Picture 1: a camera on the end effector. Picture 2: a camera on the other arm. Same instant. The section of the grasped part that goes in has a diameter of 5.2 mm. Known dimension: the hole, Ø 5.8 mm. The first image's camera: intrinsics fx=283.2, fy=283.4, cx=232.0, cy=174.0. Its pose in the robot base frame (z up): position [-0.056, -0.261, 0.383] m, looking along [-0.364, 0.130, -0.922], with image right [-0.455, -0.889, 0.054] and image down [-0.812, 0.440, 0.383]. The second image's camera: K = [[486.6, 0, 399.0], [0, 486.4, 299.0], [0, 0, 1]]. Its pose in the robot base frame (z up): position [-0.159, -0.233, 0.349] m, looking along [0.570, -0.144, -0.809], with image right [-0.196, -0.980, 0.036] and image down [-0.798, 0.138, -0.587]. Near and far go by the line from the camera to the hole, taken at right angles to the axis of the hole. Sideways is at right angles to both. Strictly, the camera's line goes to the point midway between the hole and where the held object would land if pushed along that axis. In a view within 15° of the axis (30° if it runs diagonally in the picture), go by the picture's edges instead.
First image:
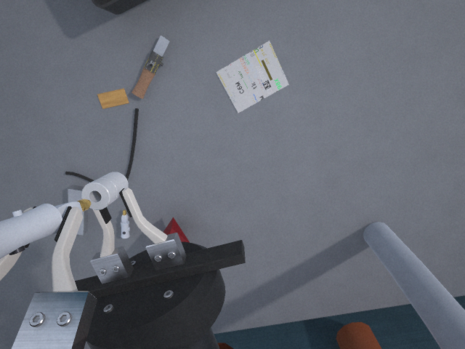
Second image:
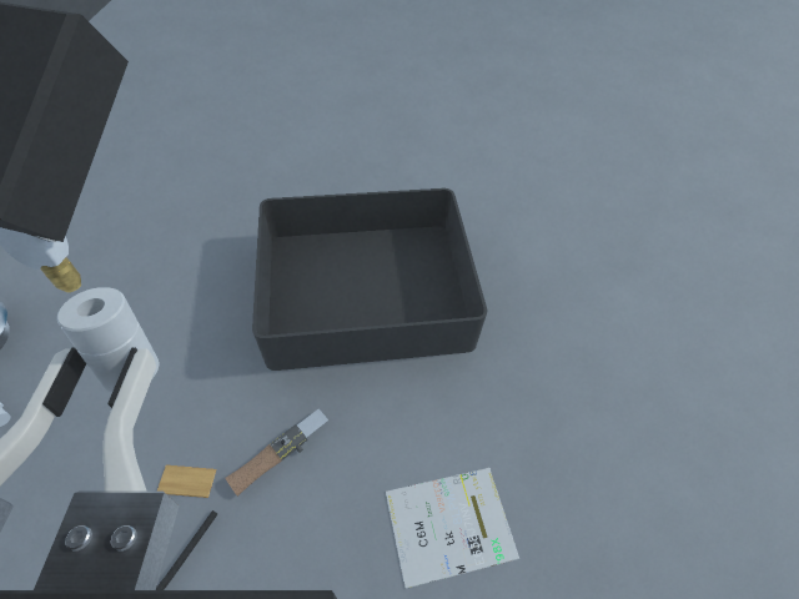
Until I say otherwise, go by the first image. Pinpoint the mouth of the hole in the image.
(95, 196)
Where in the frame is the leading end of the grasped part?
(88, 203)
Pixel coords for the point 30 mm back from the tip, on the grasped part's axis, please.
(27, 228)
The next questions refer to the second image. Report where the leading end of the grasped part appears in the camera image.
(73, 288)
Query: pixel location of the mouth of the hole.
(90, 307)
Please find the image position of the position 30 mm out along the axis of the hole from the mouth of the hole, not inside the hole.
(18, 190)
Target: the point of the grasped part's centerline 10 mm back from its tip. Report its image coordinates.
(42, 249)
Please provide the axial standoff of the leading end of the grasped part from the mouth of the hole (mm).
6.7 mm
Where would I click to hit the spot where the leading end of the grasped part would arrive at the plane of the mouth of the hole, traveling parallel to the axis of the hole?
(87, 309)
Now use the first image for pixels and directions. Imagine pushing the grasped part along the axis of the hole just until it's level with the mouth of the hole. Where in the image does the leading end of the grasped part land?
(95, 198)
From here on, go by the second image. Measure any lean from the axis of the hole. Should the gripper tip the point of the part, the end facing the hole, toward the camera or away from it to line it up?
Away from it
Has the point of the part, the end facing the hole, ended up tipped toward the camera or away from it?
Toward the camera
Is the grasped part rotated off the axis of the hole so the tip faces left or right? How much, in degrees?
right, 6°
